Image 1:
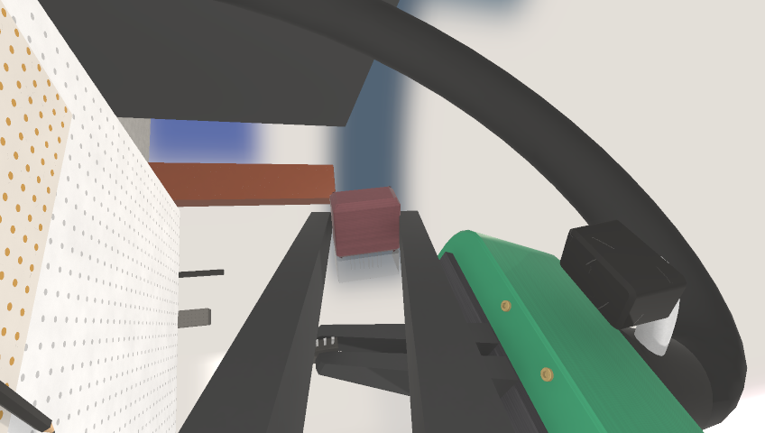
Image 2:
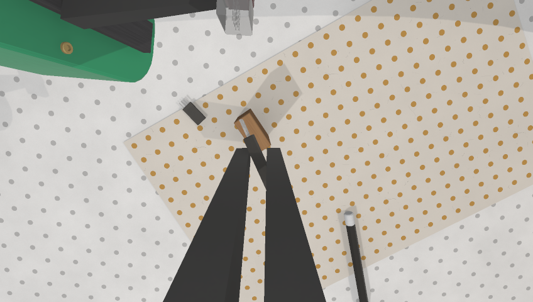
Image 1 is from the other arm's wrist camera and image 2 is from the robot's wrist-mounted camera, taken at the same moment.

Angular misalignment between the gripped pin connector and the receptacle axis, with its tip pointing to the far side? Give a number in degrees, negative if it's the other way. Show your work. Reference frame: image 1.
Tip at [320, 339]
10 mm back along its center line: [321, 346]
If it were straight, that would be at [323, 360]
The difference has a component of 11.5 px to the far side
At about 2.44 px/mm, that's 11.5 / 2.44 = 4.7 mm
Its tail end leans asin(4.7 / 10) = 28° that way, so its tip points to the near side
Final answer: -28
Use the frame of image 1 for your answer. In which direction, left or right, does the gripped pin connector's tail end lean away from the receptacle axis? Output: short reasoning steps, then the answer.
Tip at [320, 339]
10 mm back along its center line: [321, 346]
If it were straight, that would be at [323, 360]
The difference has a component of 1.8 px left
At about 3.03 px/mm, that's 1.8 / 3.03 = 0.6 mm
Its tail end leans asin(0.6 / 10) = 3° that way, so its tip points right
Final answer: Left
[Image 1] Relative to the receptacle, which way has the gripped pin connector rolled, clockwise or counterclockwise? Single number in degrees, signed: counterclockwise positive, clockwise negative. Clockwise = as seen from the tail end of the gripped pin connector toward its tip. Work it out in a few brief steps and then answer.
Across its tip, its midline runs from [307, 342] to [334, 337]
Matched to the receptacle, that would run from [307, 342] to [334, 337]
So it's rolled about 0°
Final answer: 0
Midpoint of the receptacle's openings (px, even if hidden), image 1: [366, 269]
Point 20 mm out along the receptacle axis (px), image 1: [367, 319]
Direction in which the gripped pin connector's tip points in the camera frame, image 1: [0.12, -0.50, -0.86]
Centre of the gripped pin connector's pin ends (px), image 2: [241, 119]
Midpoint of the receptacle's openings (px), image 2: [235, 26]
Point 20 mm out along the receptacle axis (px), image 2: [231, 91]
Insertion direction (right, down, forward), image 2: [0.07, -0.99, -0.07]
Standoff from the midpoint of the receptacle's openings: 27.9 mm
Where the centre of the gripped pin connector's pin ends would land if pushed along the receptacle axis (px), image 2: [246, 42]
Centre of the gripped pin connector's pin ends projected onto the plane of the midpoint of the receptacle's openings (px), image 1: [312, 272]
